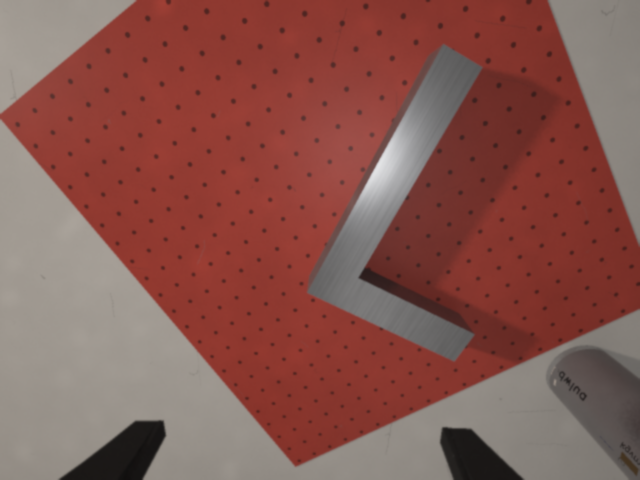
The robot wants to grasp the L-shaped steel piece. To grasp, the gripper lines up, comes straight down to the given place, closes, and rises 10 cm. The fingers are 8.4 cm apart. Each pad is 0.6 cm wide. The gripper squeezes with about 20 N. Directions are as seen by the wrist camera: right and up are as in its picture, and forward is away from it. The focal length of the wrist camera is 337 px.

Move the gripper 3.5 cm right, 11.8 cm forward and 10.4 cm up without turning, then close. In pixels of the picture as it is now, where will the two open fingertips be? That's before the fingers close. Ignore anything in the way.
(301, 169) and (430, 170)

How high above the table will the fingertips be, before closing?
1.5 cm

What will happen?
It swings in the fingers, since they grip too far from its center of mass.

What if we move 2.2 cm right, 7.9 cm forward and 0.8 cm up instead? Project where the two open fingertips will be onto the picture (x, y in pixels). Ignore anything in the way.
(272, 330) and (429, 333)
